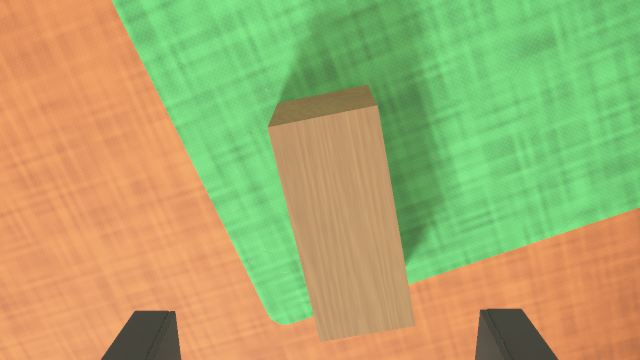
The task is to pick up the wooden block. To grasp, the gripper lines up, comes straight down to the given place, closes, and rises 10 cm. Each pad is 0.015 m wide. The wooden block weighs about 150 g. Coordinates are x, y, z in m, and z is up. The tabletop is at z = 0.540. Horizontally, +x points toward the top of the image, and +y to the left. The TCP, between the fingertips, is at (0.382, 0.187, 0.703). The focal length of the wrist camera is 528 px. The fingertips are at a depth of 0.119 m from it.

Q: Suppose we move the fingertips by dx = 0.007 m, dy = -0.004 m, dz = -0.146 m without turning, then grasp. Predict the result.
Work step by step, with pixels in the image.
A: Open fingertips: (264, 138) and (403, 137)
Their height above the table: 0.016 m
Way in: clear.
The fingers overlap it by 0.034 m from their tips.
Width at the pads: 0.048 m
Once gripped, the pads press on it about 10° from head-on.
Weight: about 150 g
Center of mass: (344, 211), 0.036 m horizontally from the middle of where it's gripped
The pads can hold that.
Answer: It's held firmly, and lifts cleanly.

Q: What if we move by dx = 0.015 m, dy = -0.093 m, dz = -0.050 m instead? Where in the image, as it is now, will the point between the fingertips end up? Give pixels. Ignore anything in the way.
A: (632, 196)

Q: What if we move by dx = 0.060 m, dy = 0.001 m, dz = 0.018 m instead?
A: (323, 82)
